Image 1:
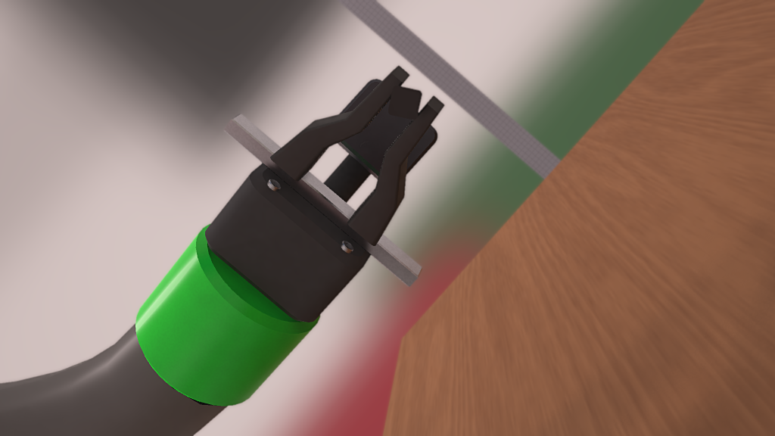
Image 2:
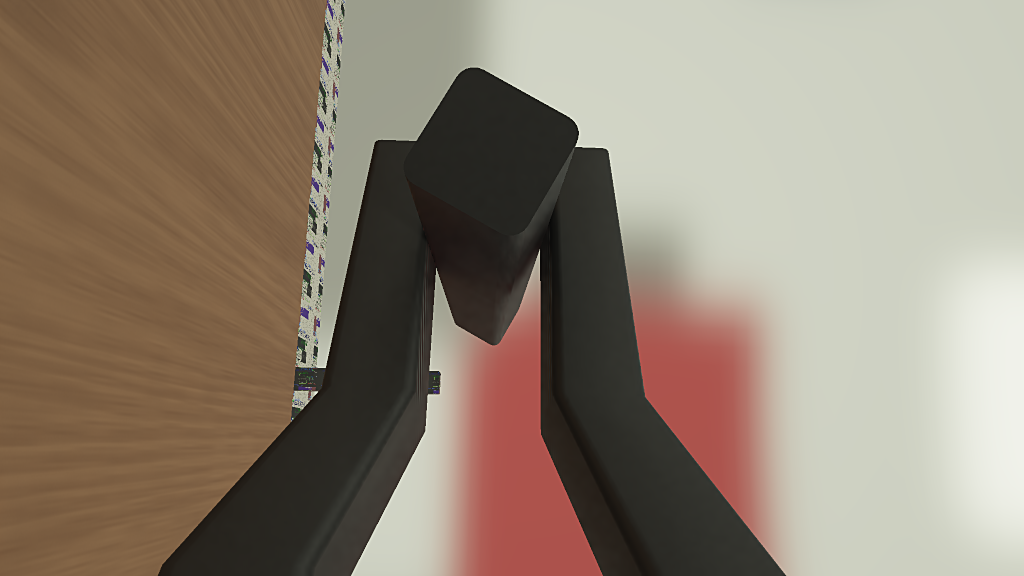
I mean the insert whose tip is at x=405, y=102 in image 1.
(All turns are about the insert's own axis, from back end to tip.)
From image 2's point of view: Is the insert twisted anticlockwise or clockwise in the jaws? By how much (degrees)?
clockwise, 28 degrees

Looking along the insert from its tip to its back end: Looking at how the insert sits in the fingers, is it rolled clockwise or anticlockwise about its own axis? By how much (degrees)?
anticlockwise, 28 degrees

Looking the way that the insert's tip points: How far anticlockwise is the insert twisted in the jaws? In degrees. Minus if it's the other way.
-28
